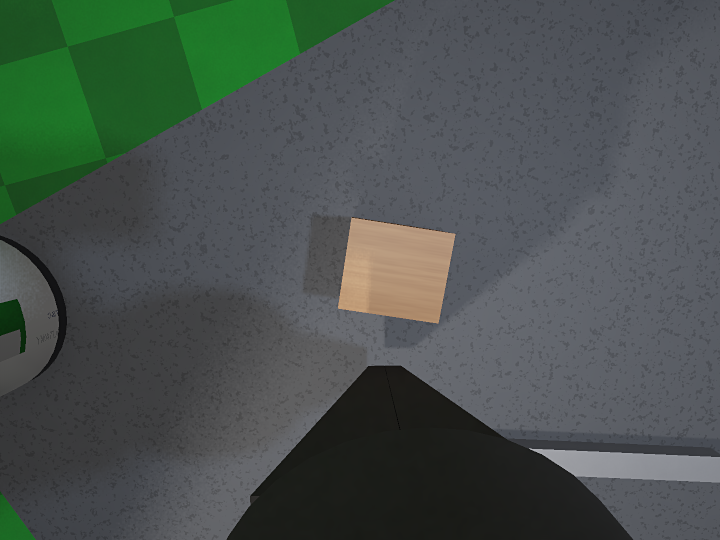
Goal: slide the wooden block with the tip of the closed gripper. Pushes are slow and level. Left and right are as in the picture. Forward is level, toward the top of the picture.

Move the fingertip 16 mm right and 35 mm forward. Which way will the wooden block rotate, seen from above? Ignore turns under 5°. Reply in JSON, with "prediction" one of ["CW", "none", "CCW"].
{"prediction": "CCW"}

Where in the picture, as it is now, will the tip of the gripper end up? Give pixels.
(425, 300)

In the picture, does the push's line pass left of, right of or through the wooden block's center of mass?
Right of it
